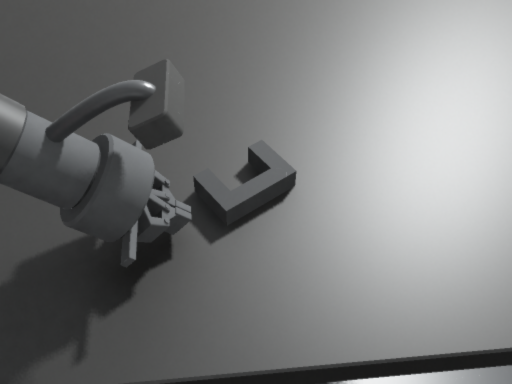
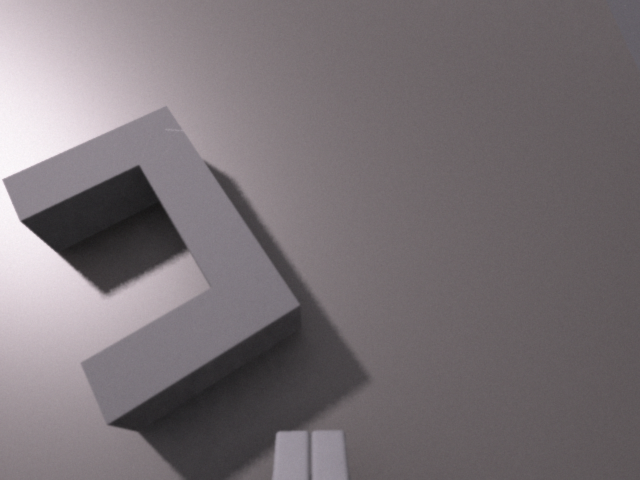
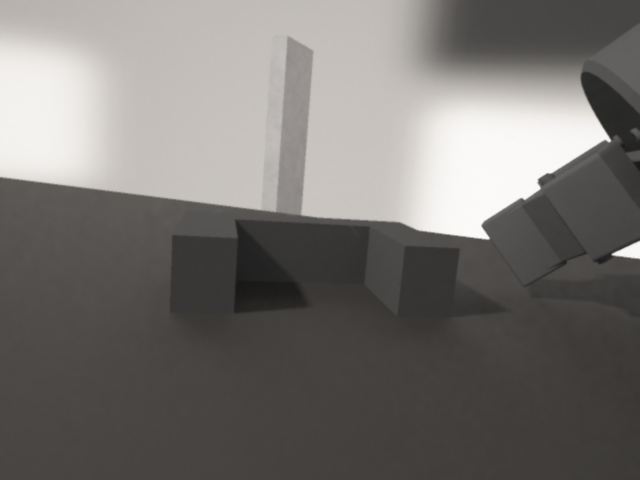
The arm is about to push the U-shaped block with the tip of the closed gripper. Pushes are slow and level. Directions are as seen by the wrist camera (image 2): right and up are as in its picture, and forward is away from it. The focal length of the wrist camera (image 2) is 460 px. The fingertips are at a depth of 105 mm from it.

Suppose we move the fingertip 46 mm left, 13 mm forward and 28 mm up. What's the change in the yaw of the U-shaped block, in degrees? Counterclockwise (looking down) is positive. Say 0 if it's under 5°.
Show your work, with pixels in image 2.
The push goes from [311, 473] to [133, 339].
In image 2, it goes mostly left.
The center of mass is at [170, 245]. Projected to the push's height, it's at [167, 239].
The push's line passes below the center of mass.
Pushing left, below the center of mass, turns it clockwise.
Answer: -21
